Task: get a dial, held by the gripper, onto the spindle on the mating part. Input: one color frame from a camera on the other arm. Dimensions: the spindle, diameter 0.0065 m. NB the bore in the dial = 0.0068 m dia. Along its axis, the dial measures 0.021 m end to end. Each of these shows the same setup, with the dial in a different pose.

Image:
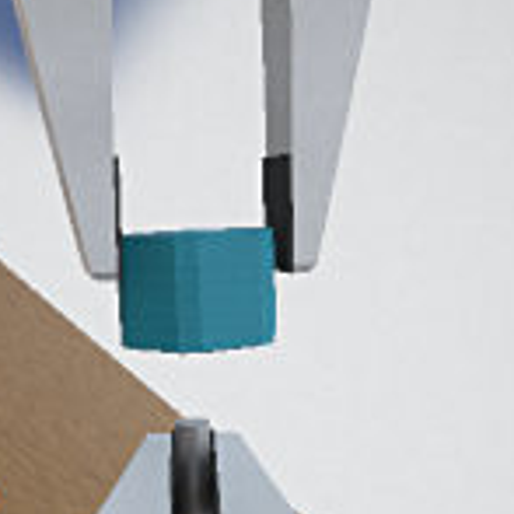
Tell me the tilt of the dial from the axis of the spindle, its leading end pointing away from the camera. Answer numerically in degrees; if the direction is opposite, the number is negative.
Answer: 0
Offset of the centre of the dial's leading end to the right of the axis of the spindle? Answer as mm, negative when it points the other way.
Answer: 2.1
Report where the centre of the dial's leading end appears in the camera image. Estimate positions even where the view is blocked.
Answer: [200, 339]

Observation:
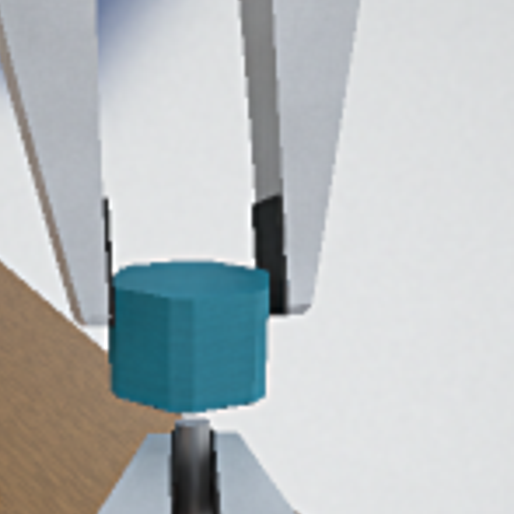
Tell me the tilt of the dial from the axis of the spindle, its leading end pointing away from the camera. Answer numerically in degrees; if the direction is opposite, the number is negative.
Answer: 9
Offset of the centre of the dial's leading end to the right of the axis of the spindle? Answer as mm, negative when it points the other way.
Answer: -0.3
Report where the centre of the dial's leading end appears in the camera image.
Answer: [189, 383]

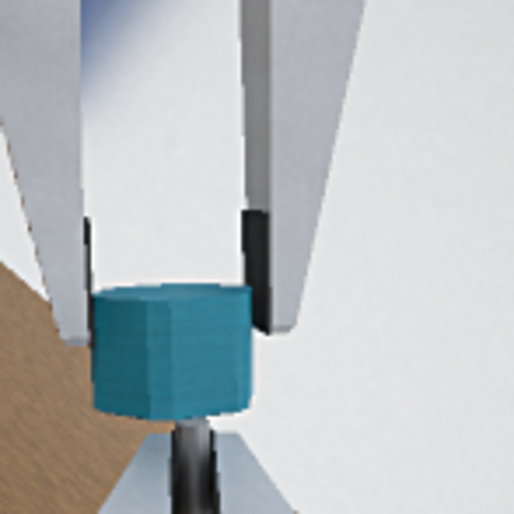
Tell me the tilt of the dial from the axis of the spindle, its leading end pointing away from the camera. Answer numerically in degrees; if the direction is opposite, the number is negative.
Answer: 0
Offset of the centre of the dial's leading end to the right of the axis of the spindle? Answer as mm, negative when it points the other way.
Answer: -3.1
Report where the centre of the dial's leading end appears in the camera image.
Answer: [175, 401]

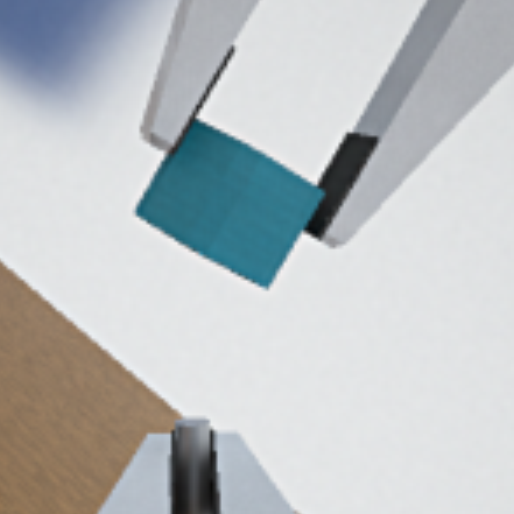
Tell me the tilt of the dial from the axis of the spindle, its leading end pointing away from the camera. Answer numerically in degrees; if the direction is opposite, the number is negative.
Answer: 2
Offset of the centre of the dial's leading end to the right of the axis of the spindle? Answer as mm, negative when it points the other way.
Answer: 3.0
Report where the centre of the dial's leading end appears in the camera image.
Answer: [203, 250]

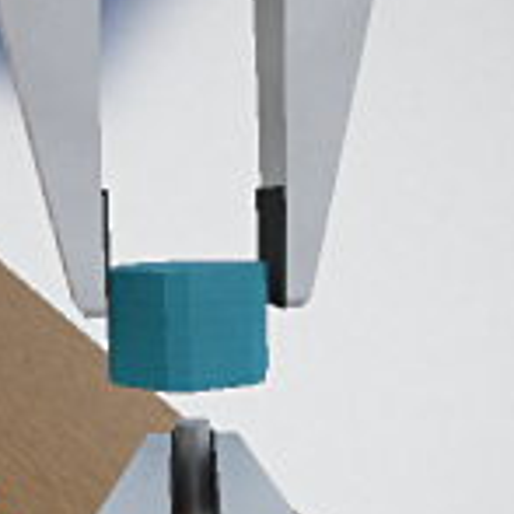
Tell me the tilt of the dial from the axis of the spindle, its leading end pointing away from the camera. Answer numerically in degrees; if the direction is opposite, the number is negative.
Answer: 0
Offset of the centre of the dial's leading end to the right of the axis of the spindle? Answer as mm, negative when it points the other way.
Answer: 0.0
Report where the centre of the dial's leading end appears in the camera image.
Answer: [191, 375]

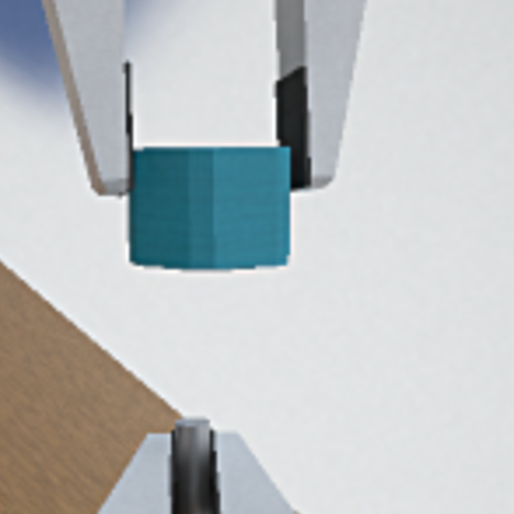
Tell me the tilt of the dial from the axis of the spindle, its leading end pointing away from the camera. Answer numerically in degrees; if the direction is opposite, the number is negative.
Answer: 4
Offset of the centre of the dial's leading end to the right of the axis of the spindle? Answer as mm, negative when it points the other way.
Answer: 4.4
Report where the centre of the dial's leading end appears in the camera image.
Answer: [211, 259]
